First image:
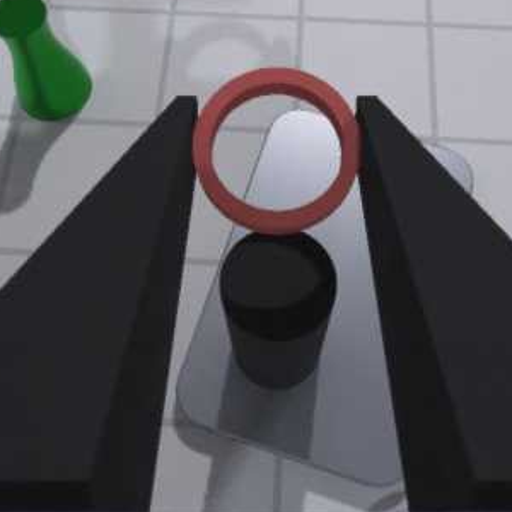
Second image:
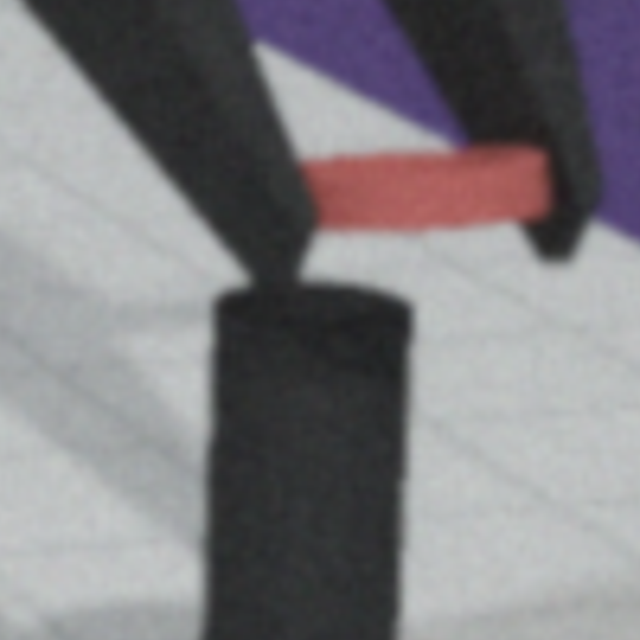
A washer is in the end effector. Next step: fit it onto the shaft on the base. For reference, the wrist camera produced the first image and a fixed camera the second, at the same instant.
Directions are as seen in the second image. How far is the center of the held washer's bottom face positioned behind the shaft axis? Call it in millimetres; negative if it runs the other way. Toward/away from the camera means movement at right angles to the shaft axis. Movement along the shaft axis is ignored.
-17.5
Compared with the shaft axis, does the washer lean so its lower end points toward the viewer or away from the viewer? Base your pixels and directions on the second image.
Toward
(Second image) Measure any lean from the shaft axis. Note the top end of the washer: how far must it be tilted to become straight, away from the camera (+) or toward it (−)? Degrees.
-8°
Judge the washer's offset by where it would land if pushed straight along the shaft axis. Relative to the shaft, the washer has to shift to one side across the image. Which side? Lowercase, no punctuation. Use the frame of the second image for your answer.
left
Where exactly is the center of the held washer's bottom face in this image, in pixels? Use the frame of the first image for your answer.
[276, 154]
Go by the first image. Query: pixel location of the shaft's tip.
[278, 281]
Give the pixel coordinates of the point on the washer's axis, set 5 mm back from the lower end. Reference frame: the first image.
[277, 146]
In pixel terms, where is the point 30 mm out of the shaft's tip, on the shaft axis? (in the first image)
[279, 225]
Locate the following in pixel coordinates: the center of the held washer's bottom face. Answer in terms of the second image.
[404, 218]
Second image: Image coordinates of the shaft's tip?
[313, 304]
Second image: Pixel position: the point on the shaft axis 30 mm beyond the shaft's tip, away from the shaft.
[324, 35]
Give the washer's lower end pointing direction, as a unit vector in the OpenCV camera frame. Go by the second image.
[0.06, 0.99, 0.16]
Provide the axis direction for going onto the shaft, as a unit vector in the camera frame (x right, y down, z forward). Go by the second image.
[-0.01, 0.95, 0.30]
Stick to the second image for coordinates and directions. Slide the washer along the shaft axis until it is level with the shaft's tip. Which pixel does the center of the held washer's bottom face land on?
[398, 348]
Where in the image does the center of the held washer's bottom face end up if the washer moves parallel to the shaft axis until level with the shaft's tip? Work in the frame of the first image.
[276, 185]
